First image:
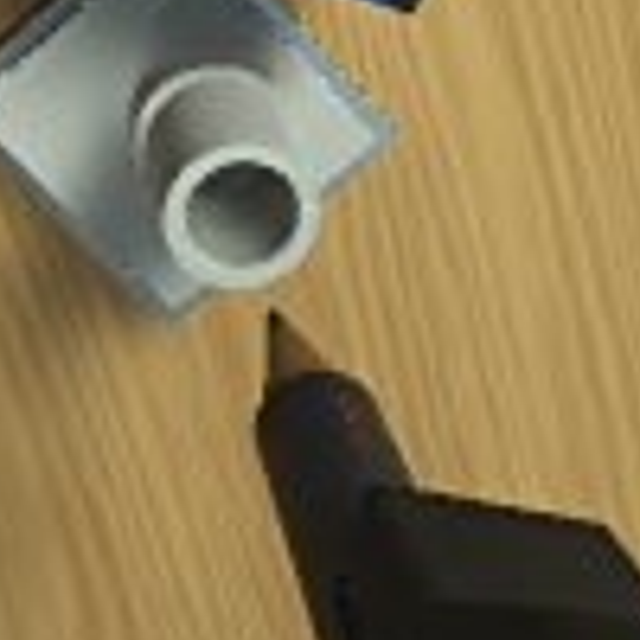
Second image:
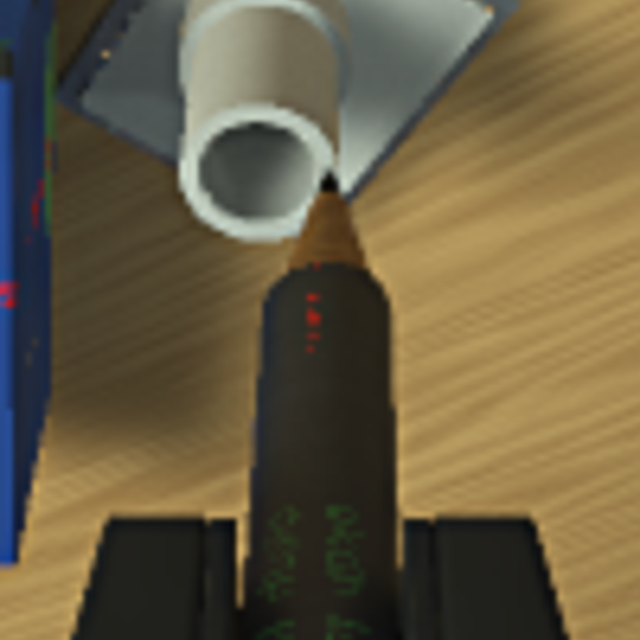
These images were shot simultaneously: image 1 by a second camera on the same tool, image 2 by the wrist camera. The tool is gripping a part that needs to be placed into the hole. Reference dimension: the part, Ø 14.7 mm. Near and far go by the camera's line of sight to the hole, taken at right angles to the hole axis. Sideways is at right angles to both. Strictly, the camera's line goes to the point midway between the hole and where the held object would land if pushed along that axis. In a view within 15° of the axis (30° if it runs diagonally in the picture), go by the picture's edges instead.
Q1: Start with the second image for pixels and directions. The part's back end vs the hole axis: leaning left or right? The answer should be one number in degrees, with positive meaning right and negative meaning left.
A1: -1
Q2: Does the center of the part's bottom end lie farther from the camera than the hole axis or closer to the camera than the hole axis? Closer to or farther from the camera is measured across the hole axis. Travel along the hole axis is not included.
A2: Closer
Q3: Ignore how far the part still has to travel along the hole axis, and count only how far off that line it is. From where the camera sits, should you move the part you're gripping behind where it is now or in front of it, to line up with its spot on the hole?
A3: Behind
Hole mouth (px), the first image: (241, 217)
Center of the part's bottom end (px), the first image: (272, 313)
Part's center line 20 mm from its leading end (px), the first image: (302, 389)
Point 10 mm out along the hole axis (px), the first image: (253, 248)
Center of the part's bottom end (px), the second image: (329, 173)
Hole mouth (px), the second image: (259, 175)
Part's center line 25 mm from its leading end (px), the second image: (327, 293)
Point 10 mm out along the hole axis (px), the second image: (256, 218)
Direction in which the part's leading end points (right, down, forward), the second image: [0.02, -0.68, 0.73]
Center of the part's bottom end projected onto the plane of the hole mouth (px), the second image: (329, 139)
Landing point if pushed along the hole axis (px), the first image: (262, 286)
